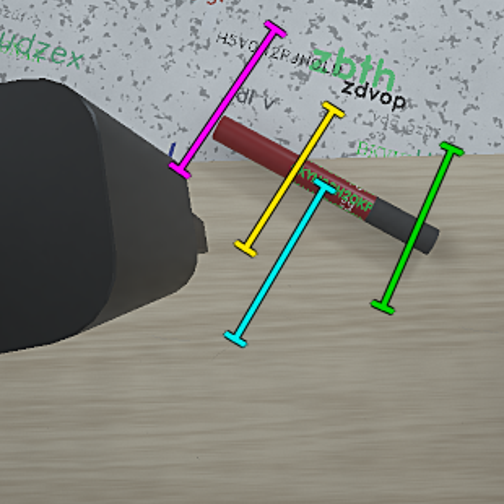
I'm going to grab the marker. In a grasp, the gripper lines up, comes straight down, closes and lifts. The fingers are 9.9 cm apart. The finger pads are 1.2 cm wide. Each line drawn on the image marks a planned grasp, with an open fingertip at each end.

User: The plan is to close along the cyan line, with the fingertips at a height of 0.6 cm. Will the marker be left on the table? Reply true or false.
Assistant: true
